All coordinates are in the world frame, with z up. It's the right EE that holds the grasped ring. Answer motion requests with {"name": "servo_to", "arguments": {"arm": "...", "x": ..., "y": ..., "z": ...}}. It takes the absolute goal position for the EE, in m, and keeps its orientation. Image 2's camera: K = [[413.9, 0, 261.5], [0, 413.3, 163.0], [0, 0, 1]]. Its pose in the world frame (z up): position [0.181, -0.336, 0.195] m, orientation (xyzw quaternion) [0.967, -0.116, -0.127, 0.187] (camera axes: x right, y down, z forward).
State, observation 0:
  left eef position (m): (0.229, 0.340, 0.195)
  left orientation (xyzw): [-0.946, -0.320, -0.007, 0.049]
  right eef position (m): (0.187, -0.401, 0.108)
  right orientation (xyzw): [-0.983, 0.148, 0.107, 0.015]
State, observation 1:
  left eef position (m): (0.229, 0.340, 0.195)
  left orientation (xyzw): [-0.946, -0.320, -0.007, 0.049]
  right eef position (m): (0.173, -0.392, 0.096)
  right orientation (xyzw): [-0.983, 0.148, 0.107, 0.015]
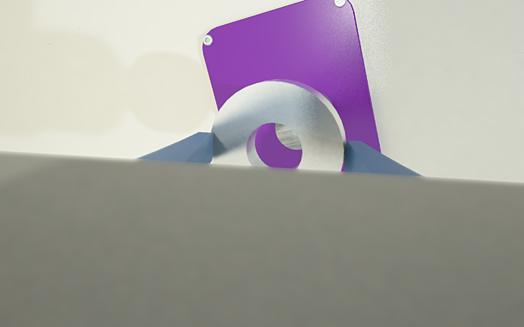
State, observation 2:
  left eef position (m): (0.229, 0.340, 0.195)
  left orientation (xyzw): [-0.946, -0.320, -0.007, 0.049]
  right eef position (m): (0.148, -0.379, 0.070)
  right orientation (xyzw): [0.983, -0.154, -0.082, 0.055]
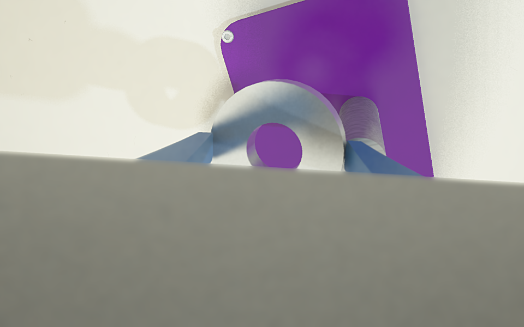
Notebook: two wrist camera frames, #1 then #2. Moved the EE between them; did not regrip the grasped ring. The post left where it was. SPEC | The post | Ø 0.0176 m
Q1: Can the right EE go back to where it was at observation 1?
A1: {"name": "servo_to", "arguments": {"arm": "right", "x": 0.173, "y": -0.392, "z": 0.096}}
